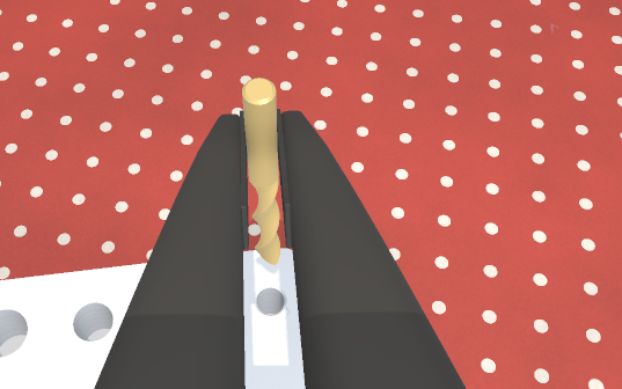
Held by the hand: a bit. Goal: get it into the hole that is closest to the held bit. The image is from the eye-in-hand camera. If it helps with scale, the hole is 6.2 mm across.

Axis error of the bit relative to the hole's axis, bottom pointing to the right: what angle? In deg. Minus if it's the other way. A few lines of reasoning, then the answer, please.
Bottom at (267, 255)
50 mm back along its center line: (260, 119)
If it were straight, that would be at (267, 118)
The difference has a component of 7.3 px to the left
At about 6.0 px/mm, that's 7.3 / 6.0 = 1.2 mm
Its rear end leans asin(1.2 / 50) = 1° that way, so its bottom points to the right
Final answer: 1
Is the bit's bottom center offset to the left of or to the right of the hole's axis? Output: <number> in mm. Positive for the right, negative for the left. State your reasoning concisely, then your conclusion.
Bottom at (267, 255), hole at (270, 300)
Gap along the axis ≈ 11.9 mm
Pushed straight in, it lands at (267, 280)
Its miss has a component of 2.5 px to the left
Scale that way ≈ 4.53 px/mm
Offset = 2.5 / 4.53 = 0.6 mm
Final answer: -0.6
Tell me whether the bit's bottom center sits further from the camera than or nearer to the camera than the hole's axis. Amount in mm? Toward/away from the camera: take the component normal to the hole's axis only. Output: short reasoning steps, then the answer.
Bottom at (267, 255), hole at (270, 300)
Gap along the axis ≈ 11.9 mm
Pushed straight in, it lands at (267, 280)
Its miss has a component of 20.0 px further from the camera
Scale that way ≈ 4.28 px/mm
Offset = 20.0 / 4.28 = 4.7 mm
Final answer: 4.7 mm further
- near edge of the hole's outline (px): (270, 313)
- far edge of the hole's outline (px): (270, 286)
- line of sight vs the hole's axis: 24 deg
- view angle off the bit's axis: 26 deg
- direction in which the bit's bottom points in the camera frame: [0.05, 0.64, 0.77]
